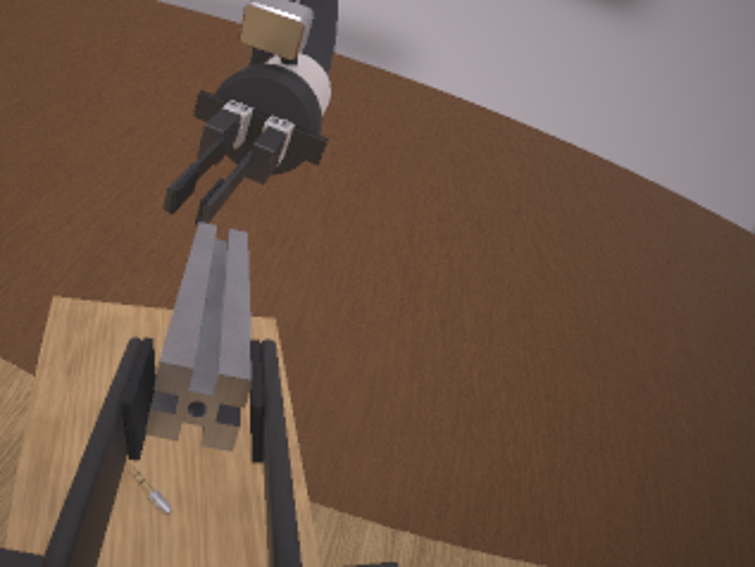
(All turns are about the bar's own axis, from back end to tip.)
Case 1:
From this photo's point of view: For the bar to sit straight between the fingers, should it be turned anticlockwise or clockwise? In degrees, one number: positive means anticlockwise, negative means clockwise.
13
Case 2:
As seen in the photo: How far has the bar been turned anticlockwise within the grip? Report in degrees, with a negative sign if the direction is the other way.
-13
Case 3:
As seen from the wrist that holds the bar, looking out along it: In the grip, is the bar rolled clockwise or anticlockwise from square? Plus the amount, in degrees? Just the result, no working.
13° clockwise
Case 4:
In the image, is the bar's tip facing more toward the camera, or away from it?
Away
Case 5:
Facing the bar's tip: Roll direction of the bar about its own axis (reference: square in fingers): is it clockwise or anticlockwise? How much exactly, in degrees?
13° anticlockwise
